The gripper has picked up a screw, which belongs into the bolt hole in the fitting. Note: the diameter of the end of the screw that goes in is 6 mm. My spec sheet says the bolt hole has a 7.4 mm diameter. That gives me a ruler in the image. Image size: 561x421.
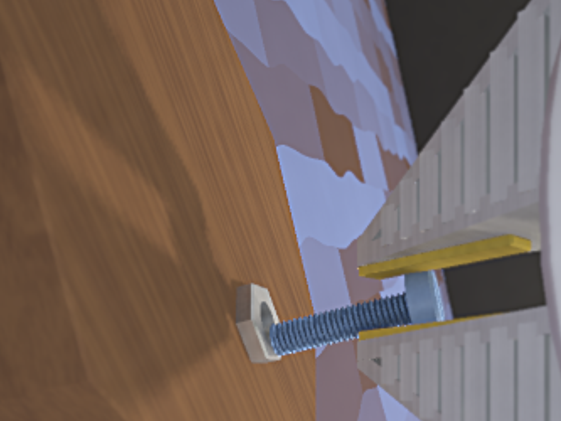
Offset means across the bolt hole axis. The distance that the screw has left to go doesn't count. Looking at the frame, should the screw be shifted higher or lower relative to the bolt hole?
Higher
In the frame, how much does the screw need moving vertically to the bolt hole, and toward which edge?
3.4 mm, toward the top edge
